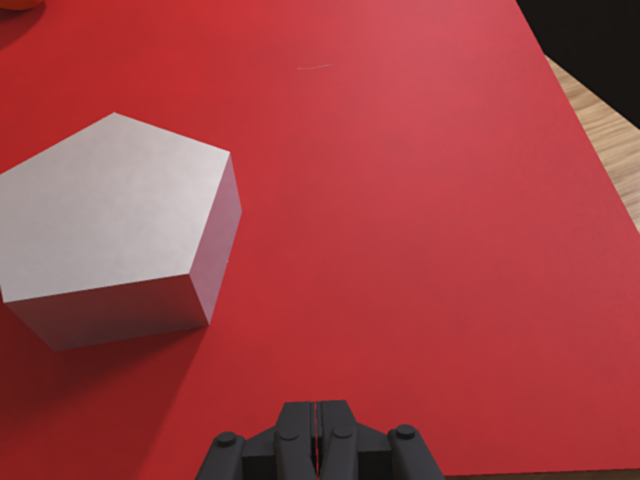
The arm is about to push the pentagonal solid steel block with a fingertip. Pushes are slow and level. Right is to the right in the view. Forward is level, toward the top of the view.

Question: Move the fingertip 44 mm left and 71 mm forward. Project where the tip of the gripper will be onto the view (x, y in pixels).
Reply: [199, 229]

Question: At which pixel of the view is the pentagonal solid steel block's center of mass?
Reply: [122, 227]

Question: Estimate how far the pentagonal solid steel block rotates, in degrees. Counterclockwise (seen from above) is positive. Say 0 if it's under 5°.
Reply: 14
